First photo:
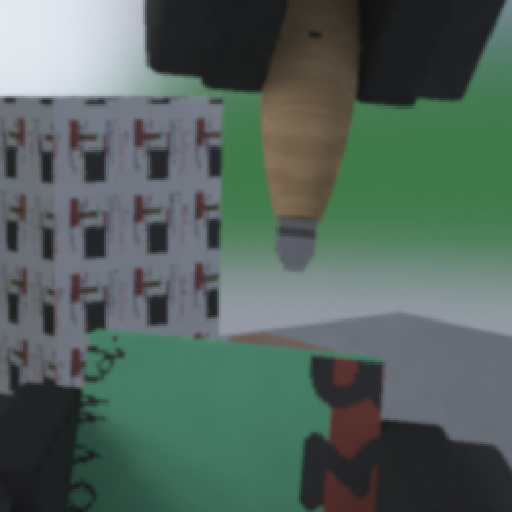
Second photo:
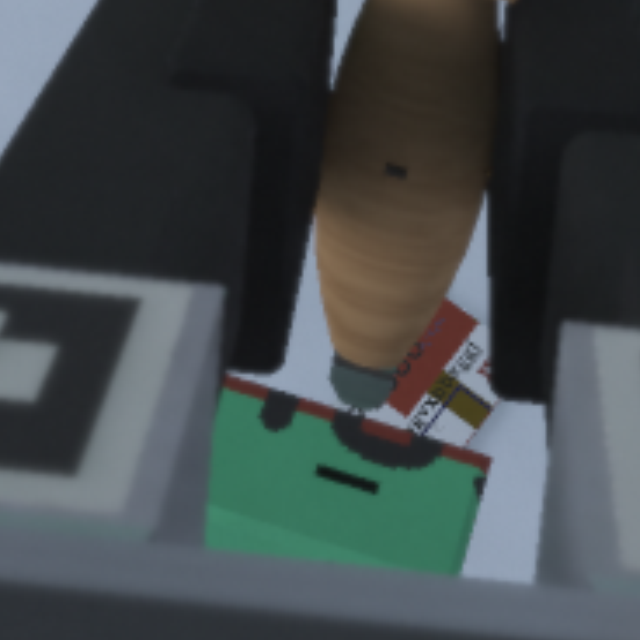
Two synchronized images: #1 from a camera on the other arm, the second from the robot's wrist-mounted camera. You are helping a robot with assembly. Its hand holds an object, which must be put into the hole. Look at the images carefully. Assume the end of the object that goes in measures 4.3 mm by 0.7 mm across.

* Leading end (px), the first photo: [293, 271]
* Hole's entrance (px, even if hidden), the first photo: [287, 361]
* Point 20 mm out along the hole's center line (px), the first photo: [303, 189]
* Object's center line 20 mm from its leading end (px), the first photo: [308, 102]
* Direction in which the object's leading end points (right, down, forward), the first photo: [-0.10, 0.97, -0.22]
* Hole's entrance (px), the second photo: [347, 479]
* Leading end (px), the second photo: [356, 405]
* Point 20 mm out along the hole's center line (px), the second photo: [386, 294]
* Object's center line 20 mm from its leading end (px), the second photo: [394, 209]
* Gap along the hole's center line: 9.8 mm
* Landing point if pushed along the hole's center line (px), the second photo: [337, 492]
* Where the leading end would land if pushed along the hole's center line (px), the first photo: [285, 358]
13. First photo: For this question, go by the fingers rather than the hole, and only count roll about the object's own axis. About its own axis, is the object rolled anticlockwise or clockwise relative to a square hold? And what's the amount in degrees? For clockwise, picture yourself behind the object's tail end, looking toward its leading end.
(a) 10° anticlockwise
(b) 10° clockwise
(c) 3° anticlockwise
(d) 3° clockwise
b
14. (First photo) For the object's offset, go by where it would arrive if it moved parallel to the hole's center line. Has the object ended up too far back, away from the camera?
No
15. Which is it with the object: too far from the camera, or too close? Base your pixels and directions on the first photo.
Too close to the camera, 1.4 mm.
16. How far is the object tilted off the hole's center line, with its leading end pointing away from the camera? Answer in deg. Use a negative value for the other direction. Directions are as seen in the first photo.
+1
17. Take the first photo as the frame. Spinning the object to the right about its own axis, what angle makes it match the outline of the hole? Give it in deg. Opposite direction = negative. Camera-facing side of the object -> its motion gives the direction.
0
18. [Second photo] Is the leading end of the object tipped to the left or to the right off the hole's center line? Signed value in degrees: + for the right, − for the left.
+1
